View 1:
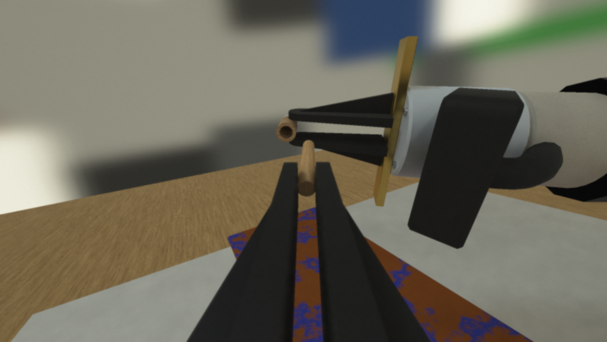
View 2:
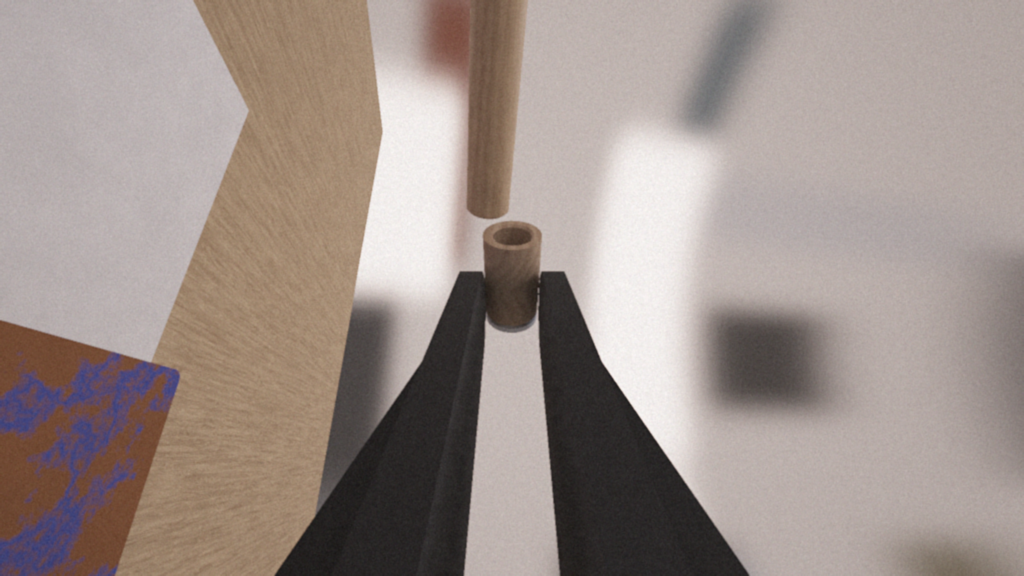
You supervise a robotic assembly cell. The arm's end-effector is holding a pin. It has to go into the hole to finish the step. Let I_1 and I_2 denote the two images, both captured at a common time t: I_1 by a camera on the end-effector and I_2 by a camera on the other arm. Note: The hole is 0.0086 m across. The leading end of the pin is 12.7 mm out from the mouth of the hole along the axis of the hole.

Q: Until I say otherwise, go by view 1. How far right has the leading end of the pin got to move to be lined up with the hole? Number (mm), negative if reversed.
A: -15.5
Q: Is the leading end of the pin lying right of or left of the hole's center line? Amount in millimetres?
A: Right, 15.5 mm
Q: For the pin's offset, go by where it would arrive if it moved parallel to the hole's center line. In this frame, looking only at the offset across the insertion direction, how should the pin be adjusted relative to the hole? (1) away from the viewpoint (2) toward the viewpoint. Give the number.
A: 2
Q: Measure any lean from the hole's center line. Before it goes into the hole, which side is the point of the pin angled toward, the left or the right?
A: It's angled toward the right.
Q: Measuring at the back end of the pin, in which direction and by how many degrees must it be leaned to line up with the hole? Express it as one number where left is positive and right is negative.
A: -2°
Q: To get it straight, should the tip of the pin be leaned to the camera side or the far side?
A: Lean it 4° to the camera side.
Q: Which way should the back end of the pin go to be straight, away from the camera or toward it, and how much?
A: Away from the camera, 4 degrees.
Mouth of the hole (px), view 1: [286, 132]
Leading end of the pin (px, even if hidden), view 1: [308, 145]
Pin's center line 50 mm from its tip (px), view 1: [307, 176]
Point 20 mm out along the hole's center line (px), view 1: [283, 142]
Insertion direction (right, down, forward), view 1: [0.02, -0.44, 0.90]
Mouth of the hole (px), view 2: [512, 234]
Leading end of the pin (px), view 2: [487, 211]
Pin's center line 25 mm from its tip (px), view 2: [497, 32]
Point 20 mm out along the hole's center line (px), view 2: [513, 141]
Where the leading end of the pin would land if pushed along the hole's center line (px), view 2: [489, 273]
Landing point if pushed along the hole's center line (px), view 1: [308, 139]
